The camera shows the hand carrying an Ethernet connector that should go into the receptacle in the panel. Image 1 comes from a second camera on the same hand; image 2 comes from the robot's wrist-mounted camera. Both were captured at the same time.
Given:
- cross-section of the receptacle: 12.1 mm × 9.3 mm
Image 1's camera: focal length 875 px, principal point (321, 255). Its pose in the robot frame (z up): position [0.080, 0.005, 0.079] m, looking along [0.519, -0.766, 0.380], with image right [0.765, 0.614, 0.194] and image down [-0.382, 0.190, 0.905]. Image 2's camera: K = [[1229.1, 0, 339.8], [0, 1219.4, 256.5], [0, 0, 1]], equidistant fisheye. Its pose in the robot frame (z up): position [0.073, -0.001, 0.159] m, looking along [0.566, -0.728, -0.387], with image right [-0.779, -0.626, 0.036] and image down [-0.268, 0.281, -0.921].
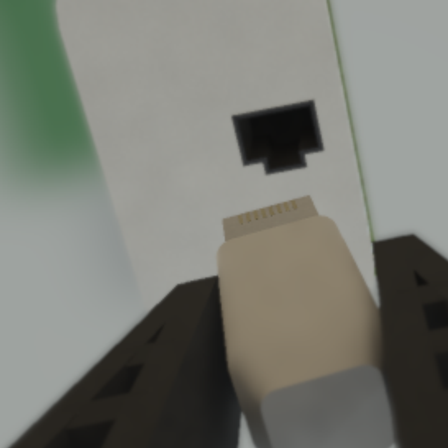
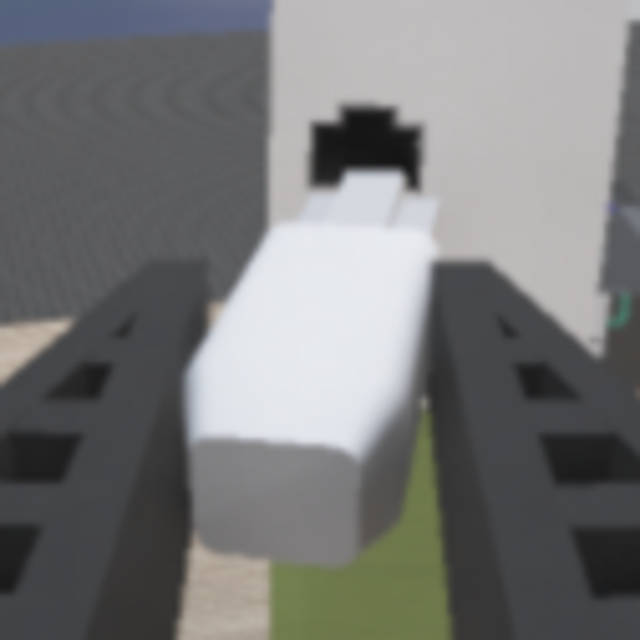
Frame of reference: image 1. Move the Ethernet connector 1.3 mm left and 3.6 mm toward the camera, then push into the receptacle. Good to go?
No. Tilt the Ethernet connector's rear end 8° left and 3° away from the camera, pivoting on its tip. Twist it 2° clockwise, as seen from its rear end. Then make that move, and guide it straight in.

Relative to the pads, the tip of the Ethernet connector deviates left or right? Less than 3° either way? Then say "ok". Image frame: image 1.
Left
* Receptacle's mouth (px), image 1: (278, 133)
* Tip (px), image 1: (272, 229)
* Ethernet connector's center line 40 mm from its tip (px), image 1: (318, 383)
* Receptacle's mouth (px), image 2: (365, 156)
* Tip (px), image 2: (375, 229)
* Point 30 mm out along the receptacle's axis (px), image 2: (372, 252)
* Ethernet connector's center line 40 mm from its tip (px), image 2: (294, 448)
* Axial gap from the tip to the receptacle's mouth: 33.7 mm
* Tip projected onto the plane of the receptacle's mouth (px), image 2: (367, 125)
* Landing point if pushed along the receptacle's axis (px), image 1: (282, 156)

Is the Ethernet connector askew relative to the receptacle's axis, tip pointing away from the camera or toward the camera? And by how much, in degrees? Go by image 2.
Away, 1°

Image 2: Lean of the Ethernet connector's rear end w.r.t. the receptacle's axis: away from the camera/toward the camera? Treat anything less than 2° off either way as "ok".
ok
